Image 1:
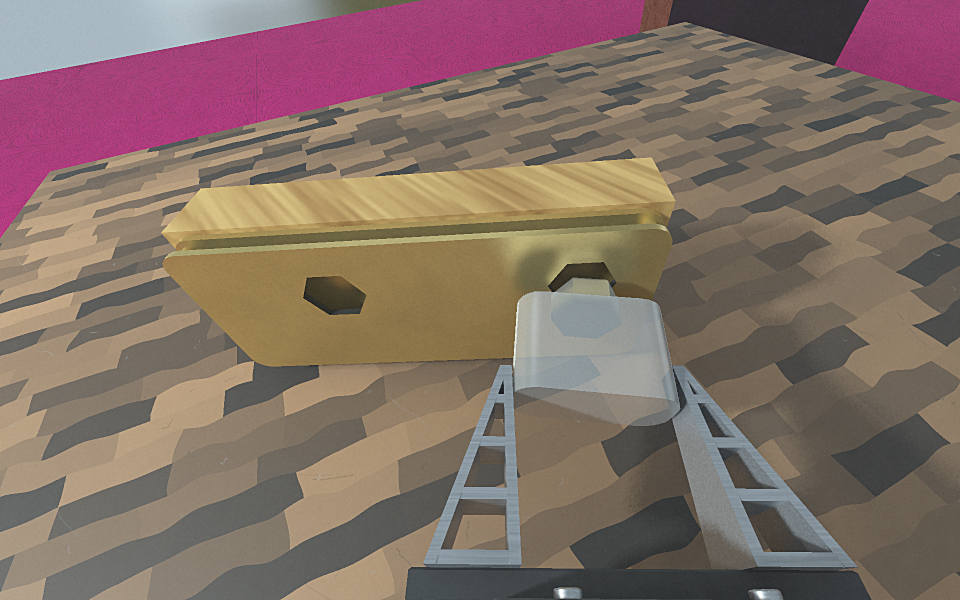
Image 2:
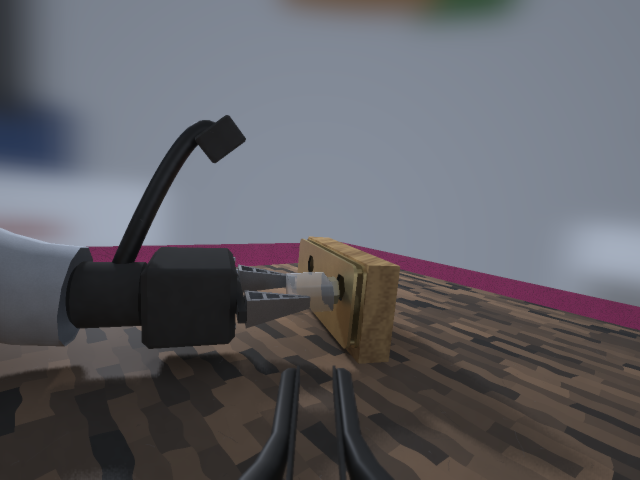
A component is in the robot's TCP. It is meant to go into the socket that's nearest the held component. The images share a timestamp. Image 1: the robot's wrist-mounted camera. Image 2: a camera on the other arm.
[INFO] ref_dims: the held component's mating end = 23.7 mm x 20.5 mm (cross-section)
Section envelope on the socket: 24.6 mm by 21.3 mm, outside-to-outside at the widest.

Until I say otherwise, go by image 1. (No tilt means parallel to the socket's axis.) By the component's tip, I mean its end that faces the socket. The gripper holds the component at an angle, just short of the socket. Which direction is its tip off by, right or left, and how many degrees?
Right, 7 degrees
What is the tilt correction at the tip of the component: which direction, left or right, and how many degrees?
Left, 7°
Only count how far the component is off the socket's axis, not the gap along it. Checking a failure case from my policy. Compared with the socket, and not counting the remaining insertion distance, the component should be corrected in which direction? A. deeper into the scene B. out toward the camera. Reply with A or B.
B
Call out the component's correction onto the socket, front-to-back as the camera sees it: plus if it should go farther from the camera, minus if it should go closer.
-2.5 mm
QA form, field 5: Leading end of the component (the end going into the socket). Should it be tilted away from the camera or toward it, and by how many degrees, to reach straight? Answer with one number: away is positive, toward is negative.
3°
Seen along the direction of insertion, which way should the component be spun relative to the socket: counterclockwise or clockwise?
It should be spun counterclockwise.
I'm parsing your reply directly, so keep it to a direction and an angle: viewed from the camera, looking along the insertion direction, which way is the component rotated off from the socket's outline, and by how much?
clockwise 4°
